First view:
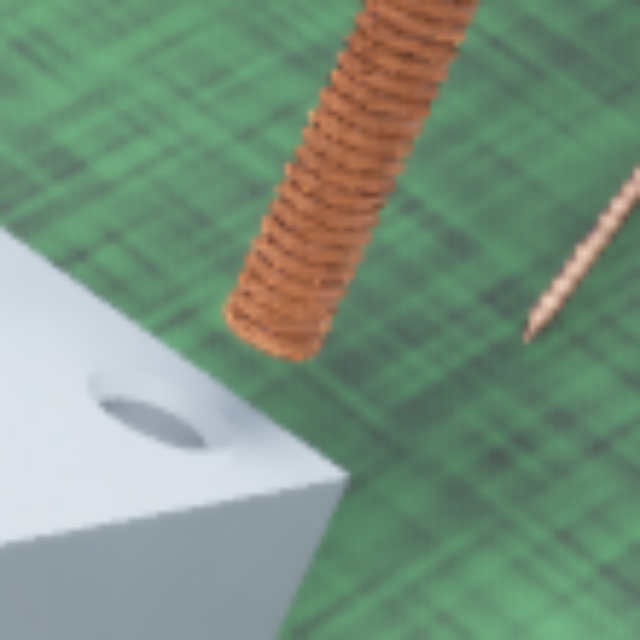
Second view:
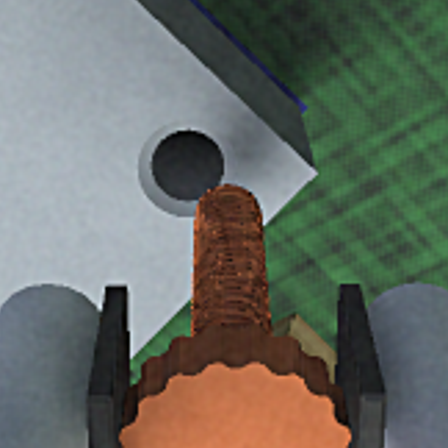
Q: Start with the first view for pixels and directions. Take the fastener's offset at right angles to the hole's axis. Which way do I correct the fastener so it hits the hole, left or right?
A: left
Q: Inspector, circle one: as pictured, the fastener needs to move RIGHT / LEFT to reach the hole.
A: Left
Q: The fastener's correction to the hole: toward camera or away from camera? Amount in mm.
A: Away from camera, 1.7 mm.
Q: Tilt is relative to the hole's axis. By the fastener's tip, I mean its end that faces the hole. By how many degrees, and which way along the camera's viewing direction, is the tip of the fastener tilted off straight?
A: 4.2° away from the camera
